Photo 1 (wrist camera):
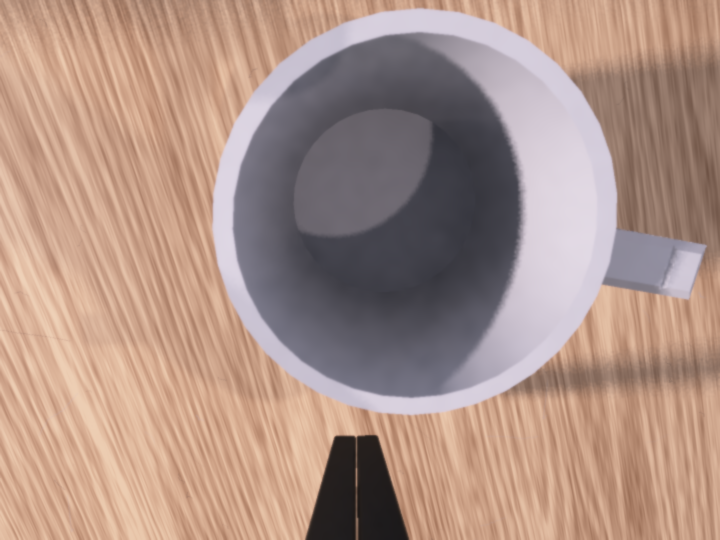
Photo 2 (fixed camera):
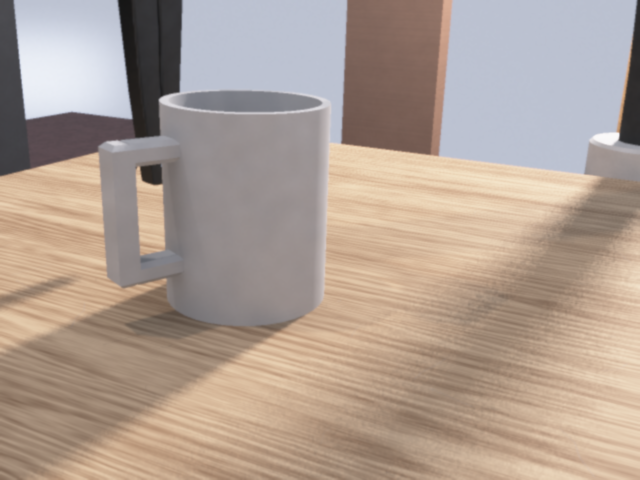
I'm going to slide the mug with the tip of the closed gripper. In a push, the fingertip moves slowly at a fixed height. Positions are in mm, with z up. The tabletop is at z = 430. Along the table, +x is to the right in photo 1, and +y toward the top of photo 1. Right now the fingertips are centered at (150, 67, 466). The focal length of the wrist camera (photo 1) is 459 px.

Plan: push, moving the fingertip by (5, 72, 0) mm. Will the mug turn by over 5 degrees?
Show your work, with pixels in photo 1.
The push goes from (356, 447) to (374, 221).
In photo 1, it goes mostly up.
The center of mass is at (414, 214).
The push's line passes left of the center of mass.
Pushing up, left of the center of mass, turns it clockwise.
Answer: Yes

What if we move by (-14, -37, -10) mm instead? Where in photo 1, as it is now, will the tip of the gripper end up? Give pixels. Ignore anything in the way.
(317, 524)

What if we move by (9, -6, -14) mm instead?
(380, 440)
